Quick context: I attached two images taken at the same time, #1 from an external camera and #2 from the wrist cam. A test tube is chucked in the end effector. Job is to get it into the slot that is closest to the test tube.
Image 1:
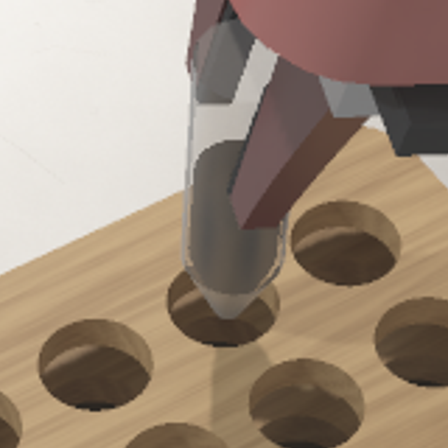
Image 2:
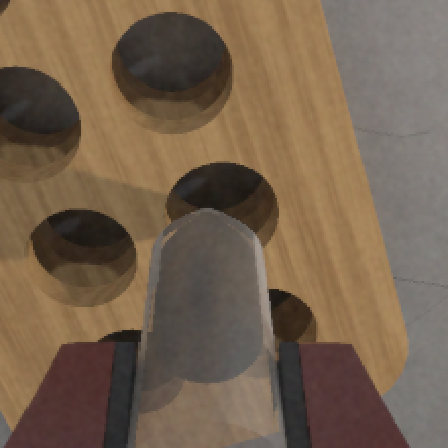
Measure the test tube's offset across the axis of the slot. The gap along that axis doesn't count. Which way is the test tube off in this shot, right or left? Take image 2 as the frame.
It's off to the left.

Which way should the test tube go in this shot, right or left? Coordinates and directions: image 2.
It should go right.

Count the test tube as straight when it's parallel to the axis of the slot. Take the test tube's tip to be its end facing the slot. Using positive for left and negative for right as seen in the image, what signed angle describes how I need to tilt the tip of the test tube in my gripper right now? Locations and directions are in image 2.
2°

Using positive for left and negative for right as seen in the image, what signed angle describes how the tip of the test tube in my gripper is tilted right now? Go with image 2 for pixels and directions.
-2°

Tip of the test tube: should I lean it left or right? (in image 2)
Left.
